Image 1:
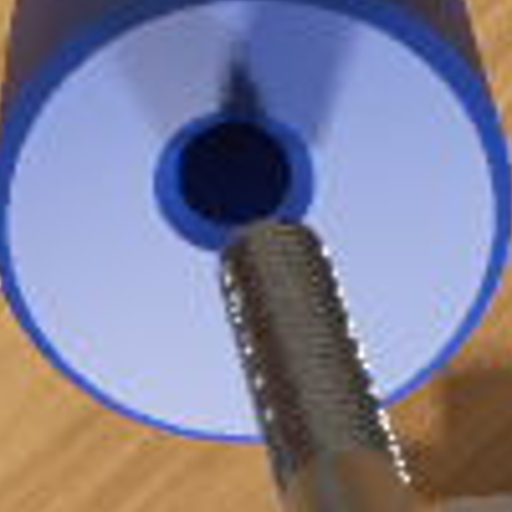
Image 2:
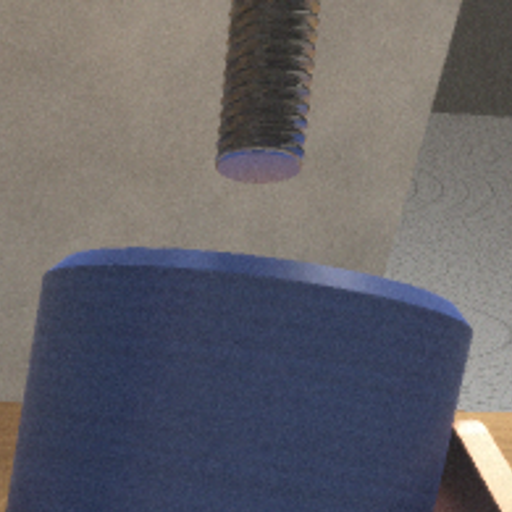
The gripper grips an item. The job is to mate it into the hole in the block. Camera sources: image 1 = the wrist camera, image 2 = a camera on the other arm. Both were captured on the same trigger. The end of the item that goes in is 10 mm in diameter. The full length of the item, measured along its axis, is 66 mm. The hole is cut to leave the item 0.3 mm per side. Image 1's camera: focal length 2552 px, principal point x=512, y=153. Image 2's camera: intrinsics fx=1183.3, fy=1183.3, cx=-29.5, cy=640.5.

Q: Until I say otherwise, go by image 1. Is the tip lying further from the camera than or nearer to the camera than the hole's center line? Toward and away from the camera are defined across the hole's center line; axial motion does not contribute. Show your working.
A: Image 1: tip at x=271, y=263, hole at x=234, y=183
Image 2: tip at x=258, y=169, hole at x=255, y=283
Let g be the gap along the axis, d the offset away from image 1's camera, and s the offset to the right in image 1
s ≈ 2.7 mm
In image 1 it looks 7.1 mm out along the axis: 0.43 g + 0.9 d - 0.01 s = 7.1
In image 2 it looks 12.1 mm out along the axis: 0.99 g - 0.14 d - 0.05 s = 12.1
Solving: g = 12.6 mm, d = 1.9 mm
=> further

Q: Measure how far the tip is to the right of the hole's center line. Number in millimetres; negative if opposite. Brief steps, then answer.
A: Tip at x=271, y=263, hole at x=234, y=183
Gap along the axis ≈ 12.6 mm
Pushed straight in, it lands at x=266, y=200
Its miss has a component of 30.0 px to the right
Scale that way ≈ 11.1 px/mm
Offset = 30.0 / 11.1 = 2.7 mm
=> 2.7

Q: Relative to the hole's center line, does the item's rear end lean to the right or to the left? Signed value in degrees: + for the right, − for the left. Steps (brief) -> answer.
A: Tip at x=271, y=263
30 mm back along its center line: x=334, y=466
If it were straight, that would be at x=286, y=443
The difference has a component of 46.2 px to the right
At about 13.19 px/mm, that's 46.2 / 13.19 = 3.5 mm
Its rear end leans asin(3.5 / 30) = 7° that way, so its tip points to the left
=> 7

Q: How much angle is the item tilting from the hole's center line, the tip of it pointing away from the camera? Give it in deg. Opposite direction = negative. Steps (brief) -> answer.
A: Tip at x=271, y=263
30 mm back along its center line: x=334, y=466
If it were straight, that would be at x=286, y=443
The difference has a component of 28.9 px further from the camera
At about 11.28 px/mm, that's 28.9 / 11.28 = 2.6 mm
Its rear end leans asin(2.6 / 30) = 5° that way, so its tip points nearer to the camera
=> -5
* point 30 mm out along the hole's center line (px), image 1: x=244, y=343
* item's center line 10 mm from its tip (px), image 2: x=267, y=78
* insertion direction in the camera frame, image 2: [-0.15, 0.97, 0.17]
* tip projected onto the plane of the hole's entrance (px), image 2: x=236, y=284
